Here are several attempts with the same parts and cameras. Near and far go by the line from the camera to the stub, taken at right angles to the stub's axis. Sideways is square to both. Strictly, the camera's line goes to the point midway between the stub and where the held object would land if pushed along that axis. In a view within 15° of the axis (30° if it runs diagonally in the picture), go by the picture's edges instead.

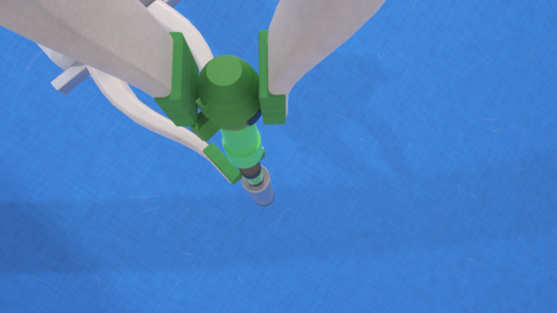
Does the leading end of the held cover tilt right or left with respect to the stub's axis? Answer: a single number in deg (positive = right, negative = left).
0
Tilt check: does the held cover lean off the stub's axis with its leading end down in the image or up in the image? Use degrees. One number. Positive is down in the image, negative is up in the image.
10
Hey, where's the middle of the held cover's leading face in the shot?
(244, 151)
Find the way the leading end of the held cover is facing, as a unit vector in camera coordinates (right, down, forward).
[0.01, 0.34, 0.94]

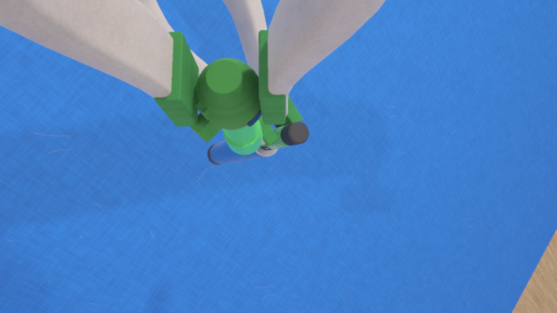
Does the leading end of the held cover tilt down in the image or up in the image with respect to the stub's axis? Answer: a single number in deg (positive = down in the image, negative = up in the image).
16
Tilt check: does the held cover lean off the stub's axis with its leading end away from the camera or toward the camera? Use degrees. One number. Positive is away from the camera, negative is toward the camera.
19
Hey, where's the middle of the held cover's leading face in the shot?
(244, 137)
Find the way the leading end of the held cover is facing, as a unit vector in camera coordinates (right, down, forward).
[0.01, 0.22, 0.98]

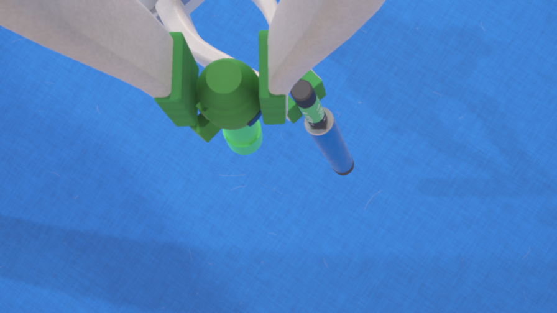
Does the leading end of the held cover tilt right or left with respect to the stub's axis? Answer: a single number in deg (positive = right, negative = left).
-15
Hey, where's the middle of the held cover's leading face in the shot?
(244, 137)
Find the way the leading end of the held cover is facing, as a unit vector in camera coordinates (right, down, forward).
[0.01, 0.22, 0.98]

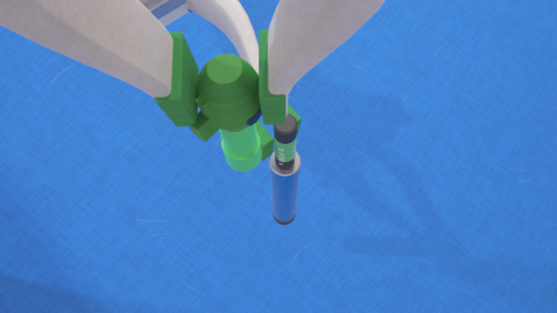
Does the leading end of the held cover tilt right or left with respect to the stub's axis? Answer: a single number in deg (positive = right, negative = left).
0
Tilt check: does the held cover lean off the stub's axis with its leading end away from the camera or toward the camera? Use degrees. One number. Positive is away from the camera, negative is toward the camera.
0
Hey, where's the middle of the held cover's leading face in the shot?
(243, 155)
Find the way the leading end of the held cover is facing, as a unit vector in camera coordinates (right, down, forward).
[0.00, 0.38, 0.93]

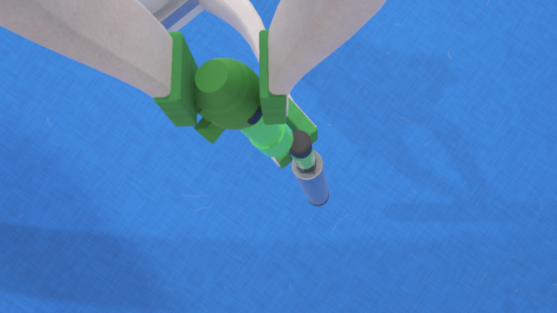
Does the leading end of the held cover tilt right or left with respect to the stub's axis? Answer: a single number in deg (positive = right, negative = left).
7
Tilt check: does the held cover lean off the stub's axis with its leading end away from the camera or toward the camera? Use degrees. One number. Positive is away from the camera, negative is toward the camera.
-4
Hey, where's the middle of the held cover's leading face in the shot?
(275, 139)
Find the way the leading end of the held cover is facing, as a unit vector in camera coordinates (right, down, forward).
[0.27, 0.24, 0.93]

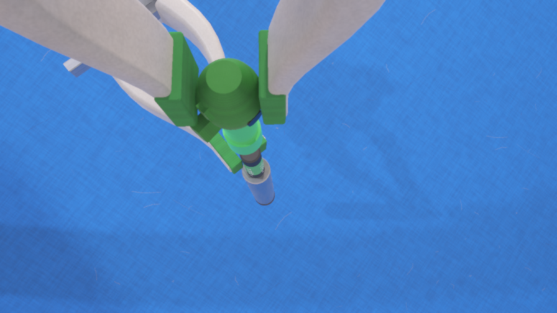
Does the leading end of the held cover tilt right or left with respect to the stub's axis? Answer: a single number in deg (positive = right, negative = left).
0
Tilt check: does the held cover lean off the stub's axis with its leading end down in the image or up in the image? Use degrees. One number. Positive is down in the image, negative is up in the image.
0
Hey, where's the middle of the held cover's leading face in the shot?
(244, 137)
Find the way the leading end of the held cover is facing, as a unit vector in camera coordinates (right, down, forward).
[0.01, 0.22, 0.98]

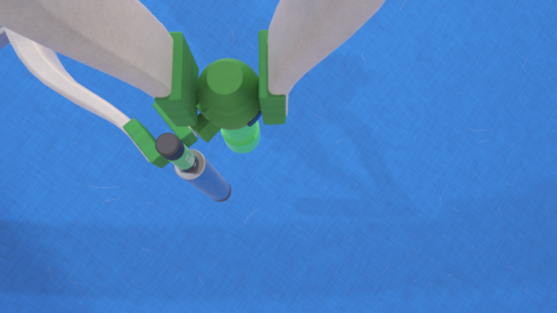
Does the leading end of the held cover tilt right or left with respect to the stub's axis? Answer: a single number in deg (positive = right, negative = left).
-1
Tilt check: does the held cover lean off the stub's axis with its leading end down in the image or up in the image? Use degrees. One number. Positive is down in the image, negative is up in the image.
0
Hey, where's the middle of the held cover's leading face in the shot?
(242, 136)
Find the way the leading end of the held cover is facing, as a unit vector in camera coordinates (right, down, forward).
[-0.01, 0.21, 0.98]

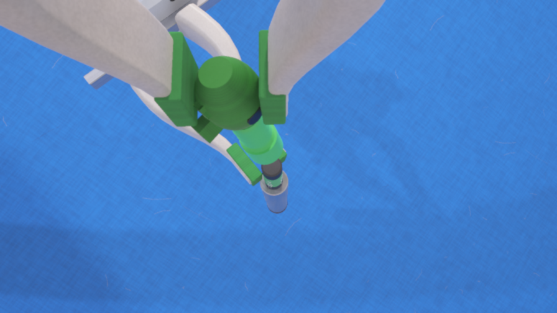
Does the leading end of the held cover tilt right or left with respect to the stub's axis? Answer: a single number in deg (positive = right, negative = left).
10
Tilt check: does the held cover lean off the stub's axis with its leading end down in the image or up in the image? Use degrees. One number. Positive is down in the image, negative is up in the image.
6
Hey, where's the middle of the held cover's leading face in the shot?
(265, 147)
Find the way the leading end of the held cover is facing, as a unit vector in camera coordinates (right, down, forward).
[0.19, 0.31, 0.93]
